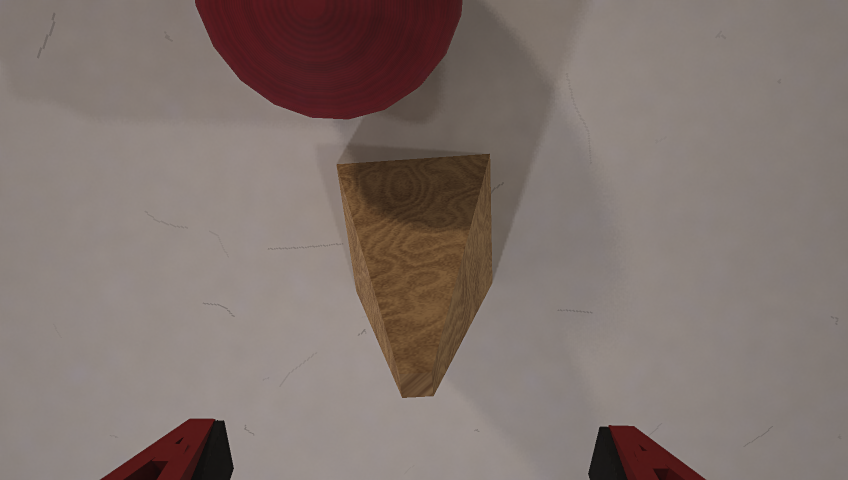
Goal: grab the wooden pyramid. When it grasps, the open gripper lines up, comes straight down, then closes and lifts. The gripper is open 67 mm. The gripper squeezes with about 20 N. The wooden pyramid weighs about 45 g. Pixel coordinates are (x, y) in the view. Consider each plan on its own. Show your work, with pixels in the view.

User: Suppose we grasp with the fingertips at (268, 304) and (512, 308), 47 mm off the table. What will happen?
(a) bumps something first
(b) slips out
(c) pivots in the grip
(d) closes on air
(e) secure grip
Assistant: Way in: clear.
The fingers overlap it by 30 mm from their tips.
Width at the pads: 23 mm
Once gripped, the pads press on it about 15° from head-on.
Weight: about 45 g
Center of mass: (418, 260), 0 mm horizontally from the middle of where it's gripped
The pads can hold that.
Answer: e

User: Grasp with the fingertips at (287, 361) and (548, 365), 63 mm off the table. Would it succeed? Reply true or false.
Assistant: Way in: clear.
The fingers overlap it by 15 mm from their tips.
Width at the pads: 15 mm
Once gripped, the pads press on it about 15° from head-on.
Weight: about 45 g
Center of mass: (418, 260), 4 mm horizontally from the middle of where it's gripped
The pads can hold that.
Answer: true
